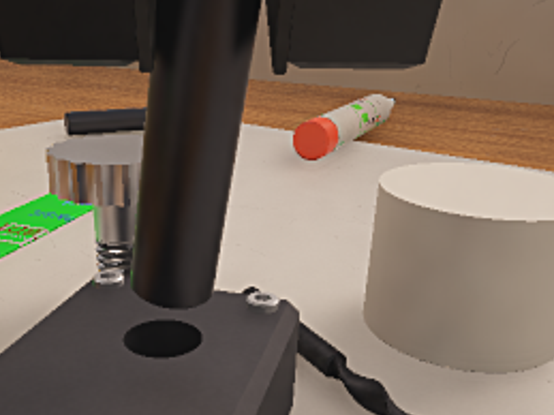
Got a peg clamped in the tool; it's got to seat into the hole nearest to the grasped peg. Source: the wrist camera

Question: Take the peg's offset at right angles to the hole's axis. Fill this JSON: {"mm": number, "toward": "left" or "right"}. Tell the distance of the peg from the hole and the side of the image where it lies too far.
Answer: {"mm": 1.3, "toward": "right"}
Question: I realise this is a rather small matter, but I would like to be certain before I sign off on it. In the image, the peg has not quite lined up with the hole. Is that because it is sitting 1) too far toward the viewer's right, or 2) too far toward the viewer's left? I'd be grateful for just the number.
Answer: 1
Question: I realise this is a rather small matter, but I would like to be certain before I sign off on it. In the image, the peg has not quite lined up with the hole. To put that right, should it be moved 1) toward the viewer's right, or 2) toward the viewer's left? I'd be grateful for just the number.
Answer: 2
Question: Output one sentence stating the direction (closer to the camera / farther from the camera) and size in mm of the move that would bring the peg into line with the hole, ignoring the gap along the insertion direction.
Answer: Move it 3.2 mm farther from the camera.
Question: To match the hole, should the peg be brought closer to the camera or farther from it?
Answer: Farther
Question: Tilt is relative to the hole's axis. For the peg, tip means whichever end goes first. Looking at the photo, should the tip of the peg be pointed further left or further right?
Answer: It should be pointed further right.
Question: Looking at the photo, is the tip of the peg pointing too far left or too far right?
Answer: It's pointing too far left.
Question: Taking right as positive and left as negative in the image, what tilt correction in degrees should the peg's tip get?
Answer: 8°
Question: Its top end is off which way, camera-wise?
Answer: Toward the camera.
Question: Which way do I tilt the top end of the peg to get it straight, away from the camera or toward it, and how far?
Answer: Away from the camera, 4 degrees
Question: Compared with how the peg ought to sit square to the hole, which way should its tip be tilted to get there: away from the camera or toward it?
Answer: Toward it
